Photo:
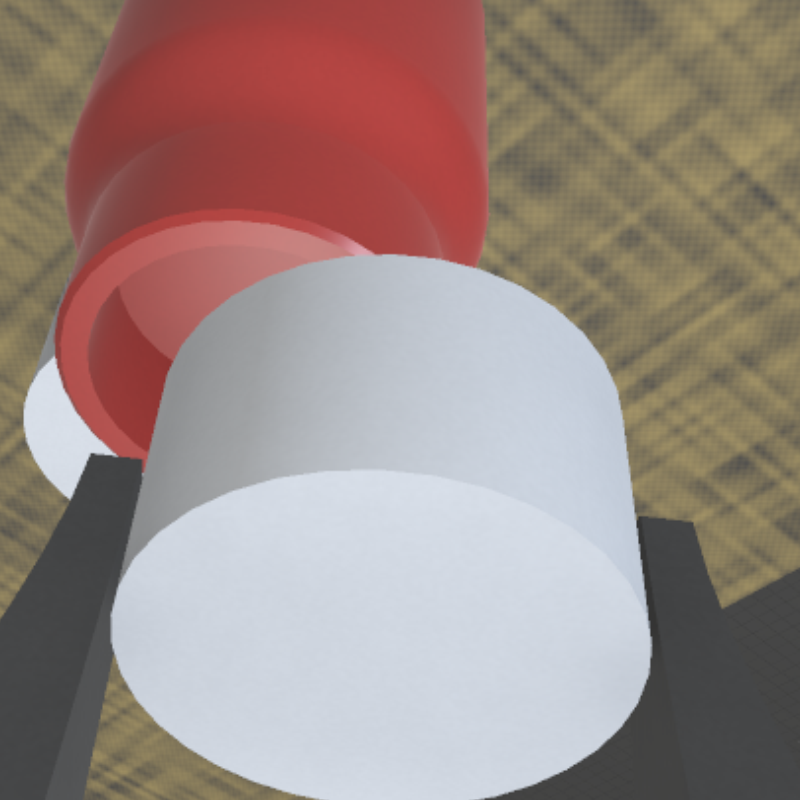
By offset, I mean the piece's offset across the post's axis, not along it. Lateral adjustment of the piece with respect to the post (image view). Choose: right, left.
Left

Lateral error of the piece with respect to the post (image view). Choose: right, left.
Right
